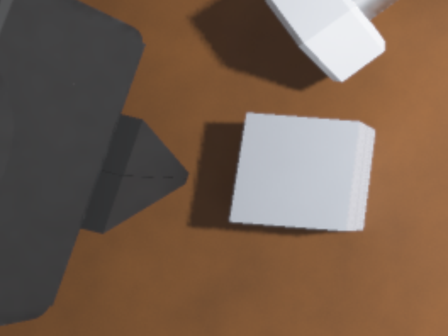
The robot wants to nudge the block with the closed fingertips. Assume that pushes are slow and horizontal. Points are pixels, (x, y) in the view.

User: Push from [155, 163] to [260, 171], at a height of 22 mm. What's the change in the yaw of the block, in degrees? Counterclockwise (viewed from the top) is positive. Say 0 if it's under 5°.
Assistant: 0
